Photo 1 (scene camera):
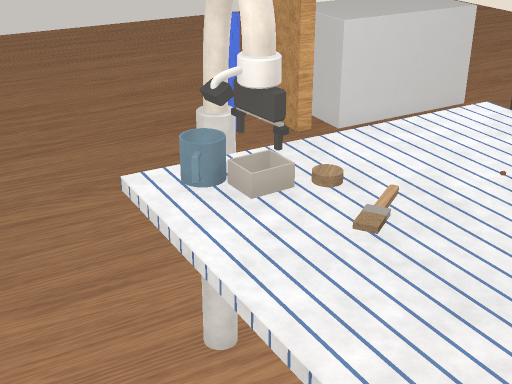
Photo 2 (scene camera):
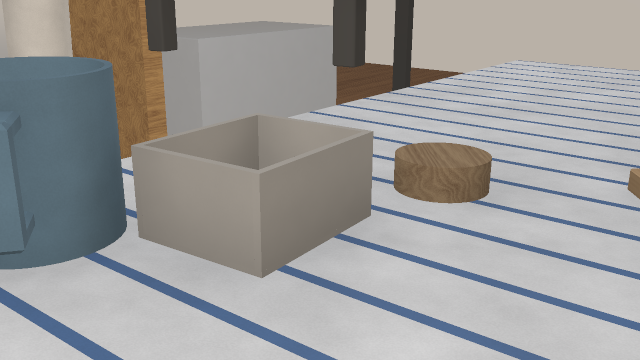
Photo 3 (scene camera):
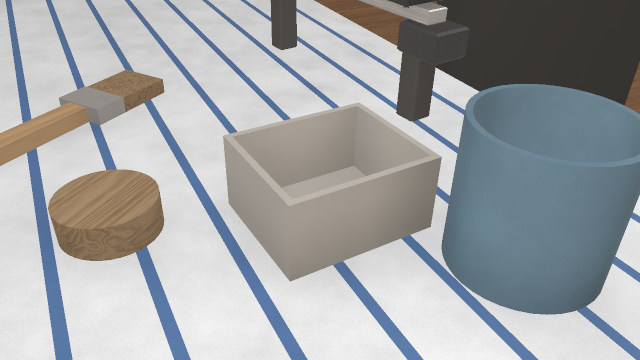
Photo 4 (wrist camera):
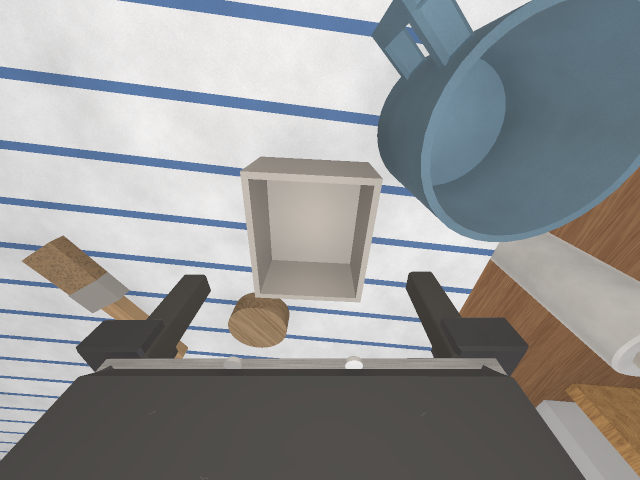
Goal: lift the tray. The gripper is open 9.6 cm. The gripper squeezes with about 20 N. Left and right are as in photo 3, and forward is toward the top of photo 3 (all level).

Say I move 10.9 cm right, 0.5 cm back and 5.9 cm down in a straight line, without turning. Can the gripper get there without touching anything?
No
